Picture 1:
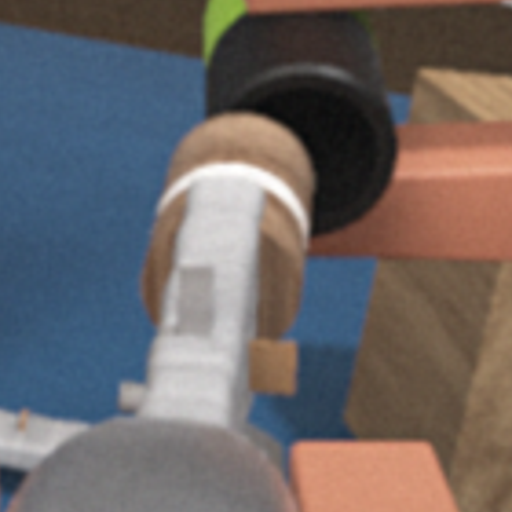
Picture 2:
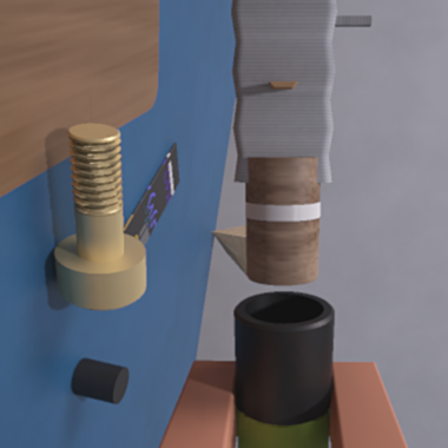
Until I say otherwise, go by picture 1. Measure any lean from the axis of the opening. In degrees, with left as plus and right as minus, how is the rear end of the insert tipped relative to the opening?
+6°
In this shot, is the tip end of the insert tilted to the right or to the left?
It's tilted to the right.
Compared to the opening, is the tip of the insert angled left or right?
Right.
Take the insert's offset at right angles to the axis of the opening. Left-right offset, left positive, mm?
4.2 mm
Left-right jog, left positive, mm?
-4.2 mm
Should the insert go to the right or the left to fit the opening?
It should go to the right.
